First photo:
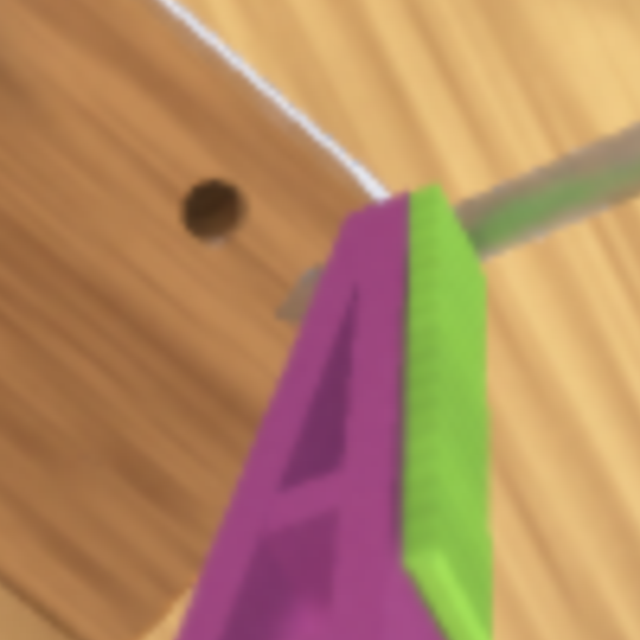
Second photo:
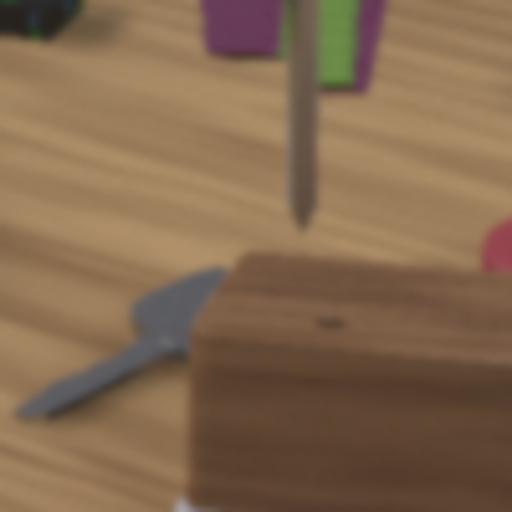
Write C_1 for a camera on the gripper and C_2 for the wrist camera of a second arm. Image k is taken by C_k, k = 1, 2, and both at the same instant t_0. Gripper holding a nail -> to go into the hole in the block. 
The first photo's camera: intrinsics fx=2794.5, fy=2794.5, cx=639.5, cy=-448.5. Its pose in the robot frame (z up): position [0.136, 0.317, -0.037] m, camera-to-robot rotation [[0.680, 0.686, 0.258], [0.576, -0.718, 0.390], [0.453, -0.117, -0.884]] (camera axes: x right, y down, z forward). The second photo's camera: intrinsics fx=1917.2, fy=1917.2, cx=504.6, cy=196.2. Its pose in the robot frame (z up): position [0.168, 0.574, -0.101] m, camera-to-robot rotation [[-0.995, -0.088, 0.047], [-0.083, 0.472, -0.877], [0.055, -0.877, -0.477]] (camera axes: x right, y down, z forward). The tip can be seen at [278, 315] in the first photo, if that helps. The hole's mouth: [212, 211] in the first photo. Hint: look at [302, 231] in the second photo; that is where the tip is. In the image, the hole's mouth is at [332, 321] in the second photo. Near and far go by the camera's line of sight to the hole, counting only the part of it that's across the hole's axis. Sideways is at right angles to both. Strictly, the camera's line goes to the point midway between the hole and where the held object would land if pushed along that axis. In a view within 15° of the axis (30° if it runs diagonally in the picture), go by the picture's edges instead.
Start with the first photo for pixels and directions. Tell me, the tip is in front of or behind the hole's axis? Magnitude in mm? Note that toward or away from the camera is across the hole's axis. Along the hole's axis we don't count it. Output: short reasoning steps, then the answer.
The first photo: tip at [278, 315], hole at [212, 211]
The second photo: tip at [302, 231], hole at [332, 321]
Let g be the gap along the axis, d the offset away from the first photo's camera, and s the offset to the right in the first photo
s ≈ 0.1 mm
In the first photo it looks 8.9 mm out along the axis: 0.32 g + 0.95 d = 8.9
In the second photo it looks 12.4 mm out along the axis: 0.94 g + 0.14 d - 0.31 s = 12.4
Solving: g = 12.5 mm, d = 5.2 mm
Final answer: behind, 5.2 mm
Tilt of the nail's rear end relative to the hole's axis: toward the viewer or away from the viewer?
toward
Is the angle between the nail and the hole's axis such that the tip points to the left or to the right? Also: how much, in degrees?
left, 31°
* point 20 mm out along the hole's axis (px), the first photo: [259, 289]
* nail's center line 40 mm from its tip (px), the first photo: [592, 179]
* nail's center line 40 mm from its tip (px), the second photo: [302, 30]
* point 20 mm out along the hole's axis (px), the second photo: [339, 185]
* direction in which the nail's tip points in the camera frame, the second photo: [-0.08, 0.64, 0.76]
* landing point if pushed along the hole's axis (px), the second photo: [298, 315]
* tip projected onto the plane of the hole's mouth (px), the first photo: [247, 266]
